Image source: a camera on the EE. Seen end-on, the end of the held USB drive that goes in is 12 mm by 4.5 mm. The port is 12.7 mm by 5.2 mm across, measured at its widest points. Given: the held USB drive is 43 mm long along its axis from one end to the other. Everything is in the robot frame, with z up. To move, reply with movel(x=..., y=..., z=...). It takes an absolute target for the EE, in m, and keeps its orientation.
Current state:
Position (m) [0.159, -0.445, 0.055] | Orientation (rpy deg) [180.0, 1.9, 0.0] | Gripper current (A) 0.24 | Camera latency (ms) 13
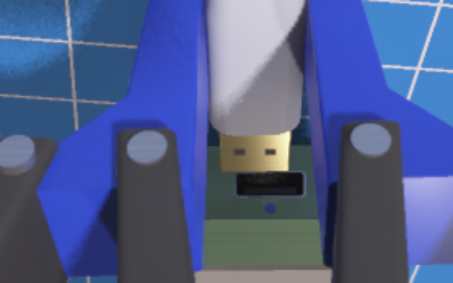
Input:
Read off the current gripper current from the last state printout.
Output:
0.24 A
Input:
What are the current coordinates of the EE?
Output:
[0.159, -0.445, 0.055]
